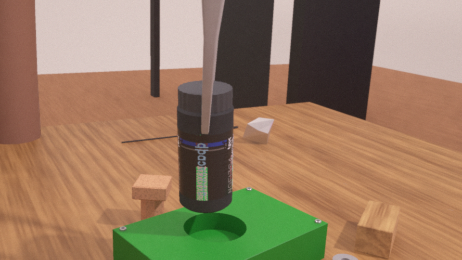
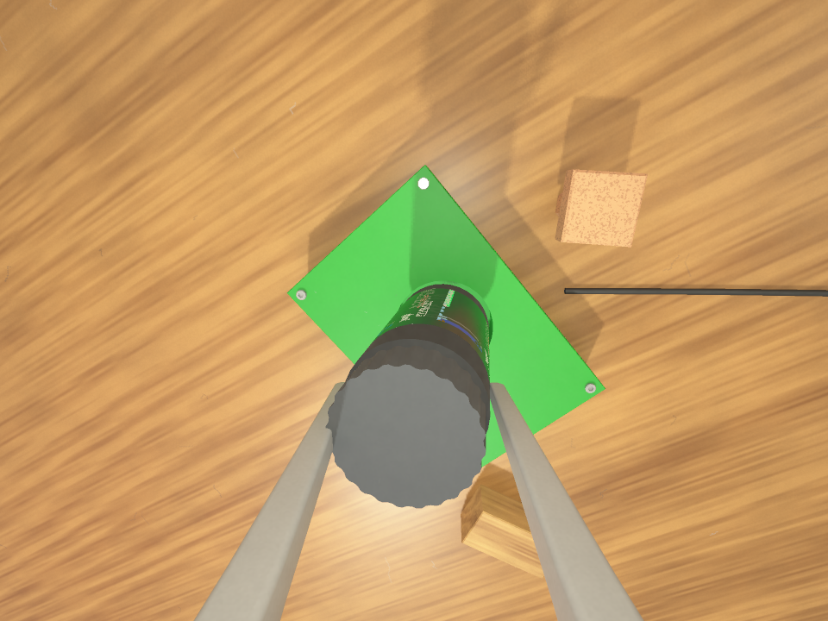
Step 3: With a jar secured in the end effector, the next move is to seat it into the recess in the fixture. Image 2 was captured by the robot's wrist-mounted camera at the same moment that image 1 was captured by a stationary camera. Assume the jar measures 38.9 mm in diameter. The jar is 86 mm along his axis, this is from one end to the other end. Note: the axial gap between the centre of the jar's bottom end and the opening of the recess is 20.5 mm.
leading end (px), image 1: (205, 201)
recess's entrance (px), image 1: (215, 226)
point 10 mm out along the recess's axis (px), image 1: (215, 214)
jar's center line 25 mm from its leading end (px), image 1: (205, 170)
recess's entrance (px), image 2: (443, 328)
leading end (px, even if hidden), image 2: (442, 327)
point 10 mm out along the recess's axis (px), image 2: (443, 335)
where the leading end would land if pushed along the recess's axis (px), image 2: (443, 313)
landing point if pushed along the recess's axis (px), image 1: (205, 226)
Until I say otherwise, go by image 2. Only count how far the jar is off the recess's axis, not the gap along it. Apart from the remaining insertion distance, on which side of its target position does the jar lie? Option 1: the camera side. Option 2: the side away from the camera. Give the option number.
1
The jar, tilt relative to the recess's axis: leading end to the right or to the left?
right
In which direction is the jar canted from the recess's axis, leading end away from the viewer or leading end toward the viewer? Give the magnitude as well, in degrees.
away, 1 deg
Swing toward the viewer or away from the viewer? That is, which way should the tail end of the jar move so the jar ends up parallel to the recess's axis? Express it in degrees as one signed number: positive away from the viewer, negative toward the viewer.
1
